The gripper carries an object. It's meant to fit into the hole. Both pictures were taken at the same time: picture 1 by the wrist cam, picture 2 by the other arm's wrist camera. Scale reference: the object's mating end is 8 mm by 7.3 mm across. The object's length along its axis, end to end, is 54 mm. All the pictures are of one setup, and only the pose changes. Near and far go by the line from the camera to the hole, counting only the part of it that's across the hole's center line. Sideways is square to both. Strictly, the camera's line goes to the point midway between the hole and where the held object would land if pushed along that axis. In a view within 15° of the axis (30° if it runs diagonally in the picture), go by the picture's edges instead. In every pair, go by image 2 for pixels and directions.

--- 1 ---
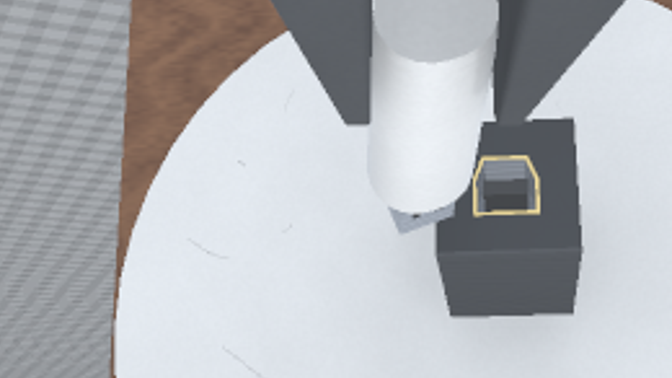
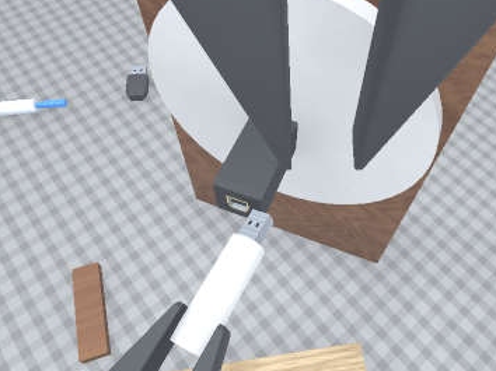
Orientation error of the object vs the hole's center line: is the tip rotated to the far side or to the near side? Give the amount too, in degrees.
Near side, 7°
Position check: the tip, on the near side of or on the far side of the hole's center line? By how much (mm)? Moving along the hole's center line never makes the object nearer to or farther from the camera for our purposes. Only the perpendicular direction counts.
Near side, 5.8 mm
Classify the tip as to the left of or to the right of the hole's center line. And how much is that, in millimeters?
Right, 11.5 mm
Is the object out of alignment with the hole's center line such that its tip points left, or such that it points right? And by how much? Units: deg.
Right, 5°

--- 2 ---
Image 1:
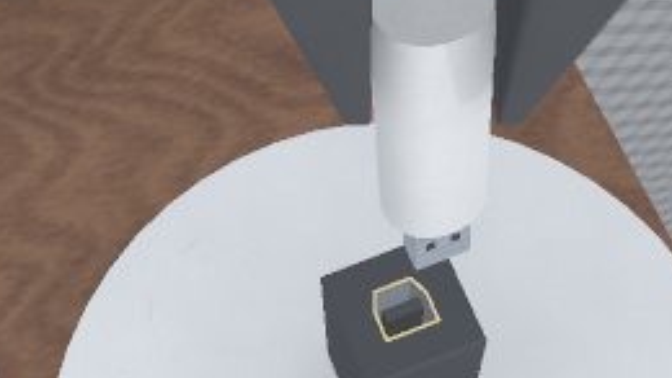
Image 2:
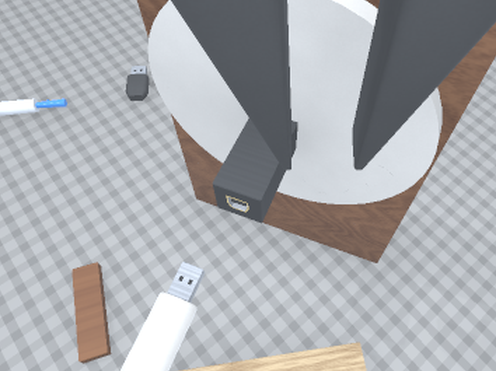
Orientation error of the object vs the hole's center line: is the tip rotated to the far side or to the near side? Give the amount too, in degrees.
Near side, 6°
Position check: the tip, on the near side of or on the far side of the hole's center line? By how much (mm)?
Near side, 1.0 mm
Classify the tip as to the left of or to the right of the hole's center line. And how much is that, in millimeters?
Left, 3.4 mm
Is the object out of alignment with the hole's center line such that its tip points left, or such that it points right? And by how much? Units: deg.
Left, 1°

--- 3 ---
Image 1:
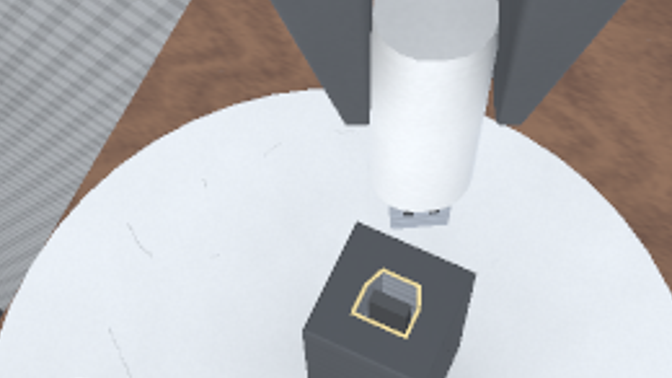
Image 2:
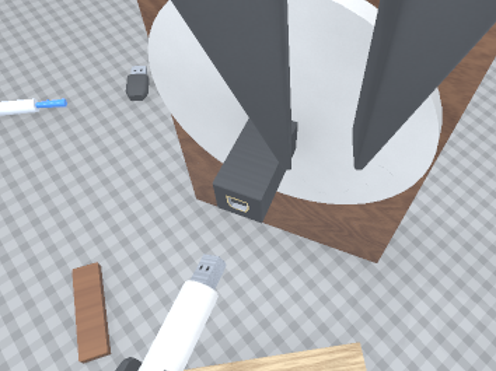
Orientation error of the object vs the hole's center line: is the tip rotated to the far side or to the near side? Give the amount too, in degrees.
0°
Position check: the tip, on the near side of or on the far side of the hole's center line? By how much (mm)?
Far side, 7.8 mm
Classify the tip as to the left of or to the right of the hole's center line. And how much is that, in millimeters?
Right, 2.2 mm
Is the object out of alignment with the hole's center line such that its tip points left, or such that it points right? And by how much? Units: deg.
0°

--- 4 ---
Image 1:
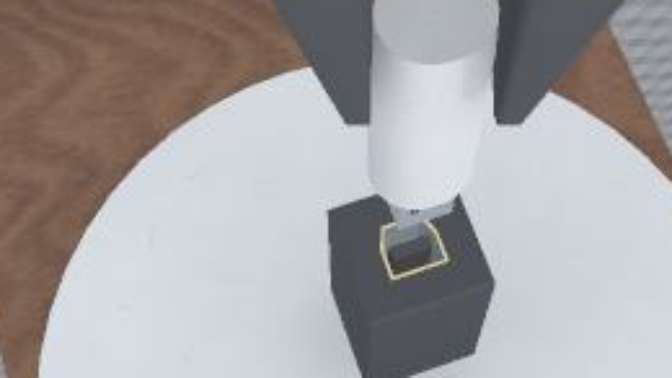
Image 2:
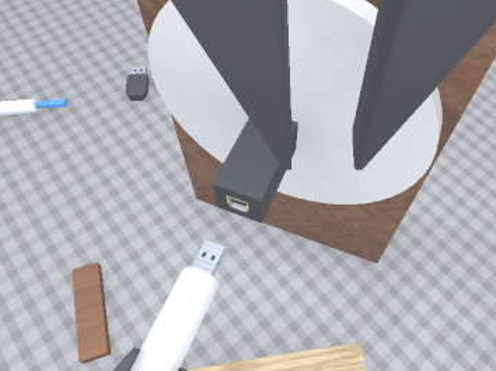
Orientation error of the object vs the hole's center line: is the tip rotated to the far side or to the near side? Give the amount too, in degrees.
0°
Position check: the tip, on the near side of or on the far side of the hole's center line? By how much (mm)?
Far side, 0.1 mm
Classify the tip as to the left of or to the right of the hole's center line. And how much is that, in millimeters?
0.0 mm
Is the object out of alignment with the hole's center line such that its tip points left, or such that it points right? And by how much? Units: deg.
0°

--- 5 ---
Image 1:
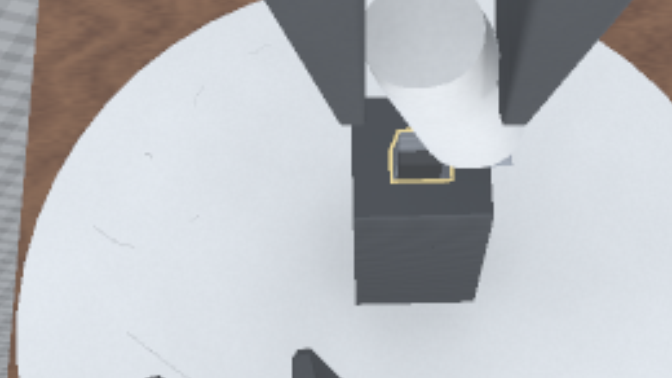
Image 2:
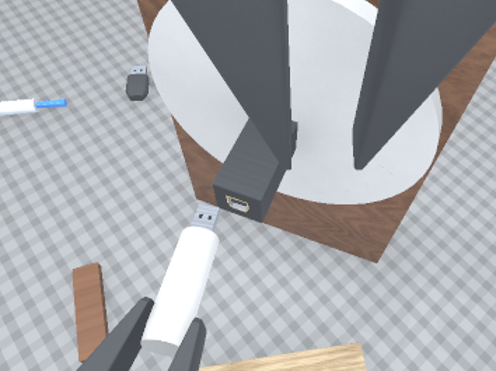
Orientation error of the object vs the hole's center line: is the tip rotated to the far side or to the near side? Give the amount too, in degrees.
Far side, 14°
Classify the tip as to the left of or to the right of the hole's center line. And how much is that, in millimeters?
Left, 8.6 mm
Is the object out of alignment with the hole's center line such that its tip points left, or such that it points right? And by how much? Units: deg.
Left, 8°
